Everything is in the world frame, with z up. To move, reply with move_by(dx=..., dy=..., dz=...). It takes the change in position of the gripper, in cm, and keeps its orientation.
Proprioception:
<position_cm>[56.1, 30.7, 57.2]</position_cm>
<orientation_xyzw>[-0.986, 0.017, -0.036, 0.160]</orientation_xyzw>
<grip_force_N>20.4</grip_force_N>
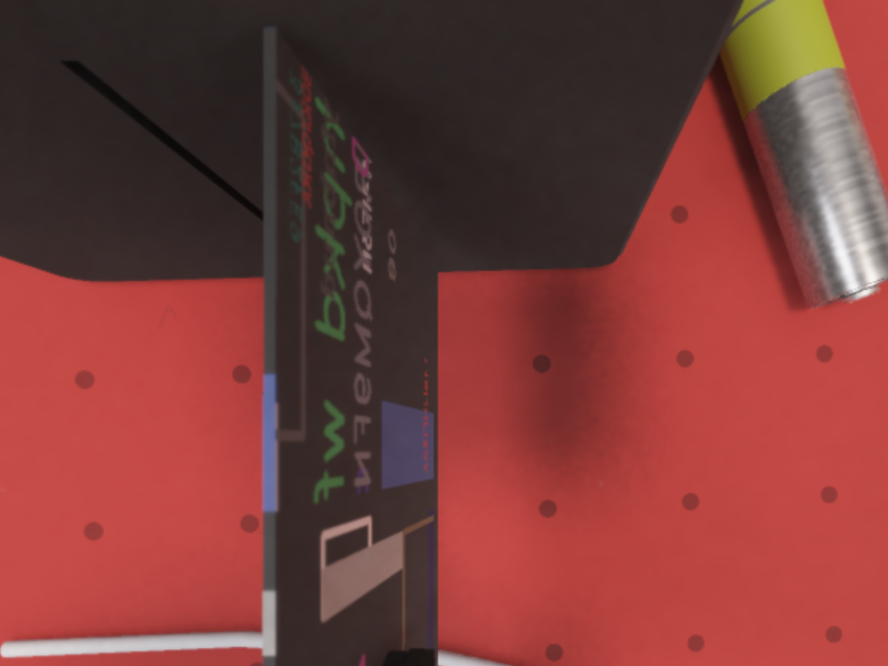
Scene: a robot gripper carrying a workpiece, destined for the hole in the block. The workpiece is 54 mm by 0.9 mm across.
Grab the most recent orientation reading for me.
[-0.986, 0.017, -0.036, 0.160]

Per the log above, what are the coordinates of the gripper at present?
[56.1, 30.7, 57.2]
